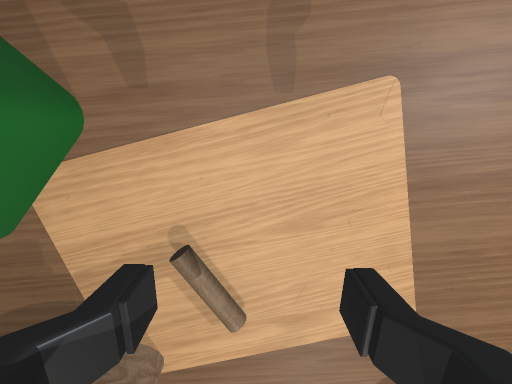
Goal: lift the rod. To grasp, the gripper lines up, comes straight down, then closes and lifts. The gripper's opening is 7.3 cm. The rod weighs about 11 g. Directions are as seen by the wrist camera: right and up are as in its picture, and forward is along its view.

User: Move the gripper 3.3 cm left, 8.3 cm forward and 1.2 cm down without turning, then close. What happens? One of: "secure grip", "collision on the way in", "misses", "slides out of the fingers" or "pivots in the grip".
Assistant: secure grip

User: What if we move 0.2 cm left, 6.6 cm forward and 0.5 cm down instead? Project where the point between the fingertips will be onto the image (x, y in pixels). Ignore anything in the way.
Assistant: [249, 255]

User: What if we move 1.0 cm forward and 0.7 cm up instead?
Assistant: [250, 262]

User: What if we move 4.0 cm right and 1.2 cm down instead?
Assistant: [350, 318]
